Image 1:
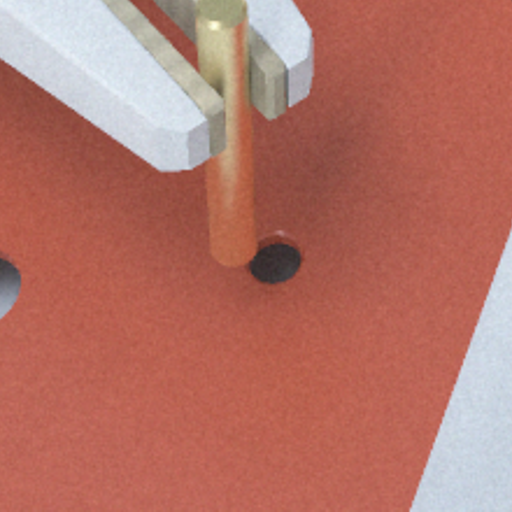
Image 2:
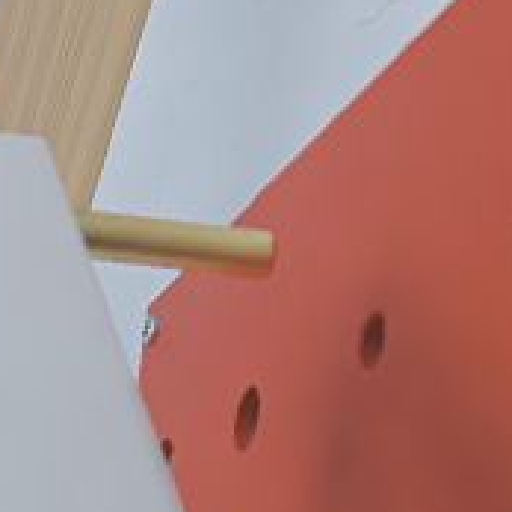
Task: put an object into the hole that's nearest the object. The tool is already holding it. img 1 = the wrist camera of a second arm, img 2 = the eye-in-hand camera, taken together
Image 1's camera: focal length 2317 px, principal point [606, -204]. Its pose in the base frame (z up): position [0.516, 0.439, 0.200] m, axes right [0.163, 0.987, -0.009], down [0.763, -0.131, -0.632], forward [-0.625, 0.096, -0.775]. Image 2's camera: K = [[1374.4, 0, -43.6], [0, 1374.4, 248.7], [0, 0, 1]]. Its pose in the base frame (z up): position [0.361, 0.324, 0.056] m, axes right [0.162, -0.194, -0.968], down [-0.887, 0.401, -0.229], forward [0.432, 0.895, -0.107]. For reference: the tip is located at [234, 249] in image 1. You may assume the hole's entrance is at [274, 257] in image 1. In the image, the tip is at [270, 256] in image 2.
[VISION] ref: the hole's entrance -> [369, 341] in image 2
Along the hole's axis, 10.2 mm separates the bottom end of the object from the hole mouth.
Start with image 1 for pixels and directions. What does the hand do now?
Tilt the object's tail end 6.7 degrees left and 3.5 degrees closer to the camera, pivoting on its tip. Move the object 0.0032 m right and 0.0038 m farther from the camera. Then guide it straight in.
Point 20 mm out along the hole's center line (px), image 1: [246, 145]
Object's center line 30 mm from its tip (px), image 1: [222, 33]
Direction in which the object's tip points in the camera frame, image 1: [-0.08, 0.70, 0.71]
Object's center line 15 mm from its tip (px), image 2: [91, 235]
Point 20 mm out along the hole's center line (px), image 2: [142, 287]
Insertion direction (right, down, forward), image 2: [0.97, 0.23, 0.11]
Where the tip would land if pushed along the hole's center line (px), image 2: [385, 284]
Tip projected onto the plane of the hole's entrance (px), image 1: [249, 303]
